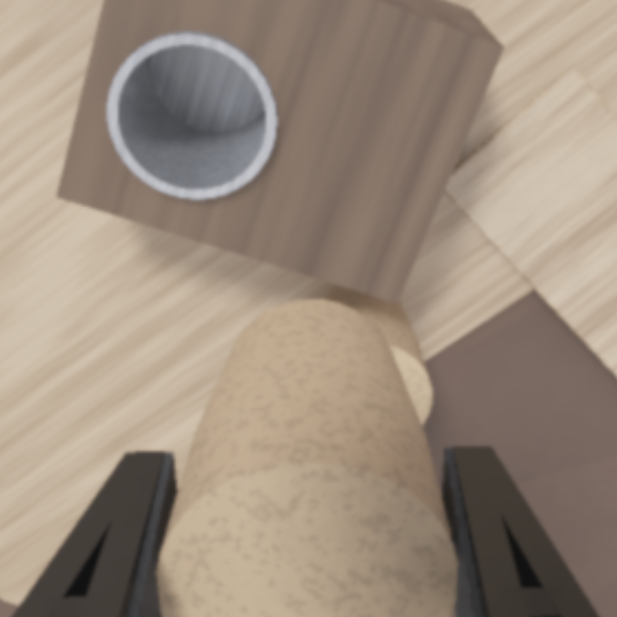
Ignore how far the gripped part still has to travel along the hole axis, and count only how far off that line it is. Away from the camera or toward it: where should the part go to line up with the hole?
Toward it
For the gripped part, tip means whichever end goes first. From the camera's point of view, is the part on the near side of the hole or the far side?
The far side.
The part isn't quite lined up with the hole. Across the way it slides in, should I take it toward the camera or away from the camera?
toward
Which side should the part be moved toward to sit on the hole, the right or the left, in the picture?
left
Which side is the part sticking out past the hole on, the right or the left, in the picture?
right
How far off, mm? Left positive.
-26.4 mm
